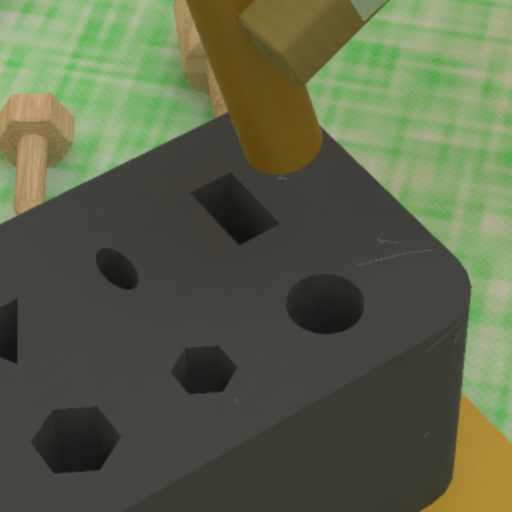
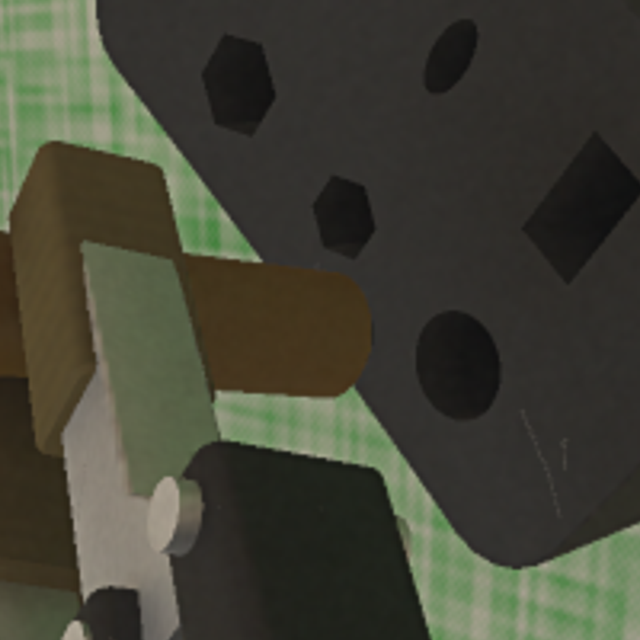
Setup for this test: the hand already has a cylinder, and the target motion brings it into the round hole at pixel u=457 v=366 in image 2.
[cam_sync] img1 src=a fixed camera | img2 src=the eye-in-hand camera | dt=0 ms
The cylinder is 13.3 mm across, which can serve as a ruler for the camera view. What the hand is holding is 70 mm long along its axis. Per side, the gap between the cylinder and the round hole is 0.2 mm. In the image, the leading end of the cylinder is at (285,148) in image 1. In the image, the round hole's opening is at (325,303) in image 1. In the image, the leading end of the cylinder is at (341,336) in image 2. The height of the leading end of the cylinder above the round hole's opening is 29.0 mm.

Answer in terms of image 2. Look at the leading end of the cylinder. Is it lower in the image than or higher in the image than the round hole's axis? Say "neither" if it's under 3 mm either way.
higher
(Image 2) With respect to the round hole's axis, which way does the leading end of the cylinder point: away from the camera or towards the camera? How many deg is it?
4° towards
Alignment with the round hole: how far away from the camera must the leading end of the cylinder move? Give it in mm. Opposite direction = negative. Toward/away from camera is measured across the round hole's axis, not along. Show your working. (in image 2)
Image 2: leading end at (341,336), round hole at (457,366)
Image 1: leading end at (285,148), round hole at (325,303)
Let g be the gap along the axis, d the offset away from image 2's camera, and s the offset downward in image 2
s ≈ -6.2 mm
In image 2 it looks 11.3 mm out along the axis: 0.64 g + 0.77 d + 0.02 s = 11.3
In image 1 it looks 25.4 mm out along the axis: 0.65 g - 0.76 d + 0.09 s = 25.4
Solving: g = 29.1 mm, d = -9.3 mm
So: 9.3
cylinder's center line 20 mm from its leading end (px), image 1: (257,70)
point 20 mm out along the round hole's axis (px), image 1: (326,225)
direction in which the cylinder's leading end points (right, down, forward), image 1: [0.27, 0.65, 0.72]
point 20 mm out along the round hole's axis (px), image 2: (348,392)
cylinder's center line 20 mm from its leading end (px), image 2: (188,321)
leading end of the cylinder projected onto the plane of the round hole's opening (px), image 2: (504,302)
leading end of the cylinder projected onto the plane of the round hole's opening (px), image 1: (285,264)
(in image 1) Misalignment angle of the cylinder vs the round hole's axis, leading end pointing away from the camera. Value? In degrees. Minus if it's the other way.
5
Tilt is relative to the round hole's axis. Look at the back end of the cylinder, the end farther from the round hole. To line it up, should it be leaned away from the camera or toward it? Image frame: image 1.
Away
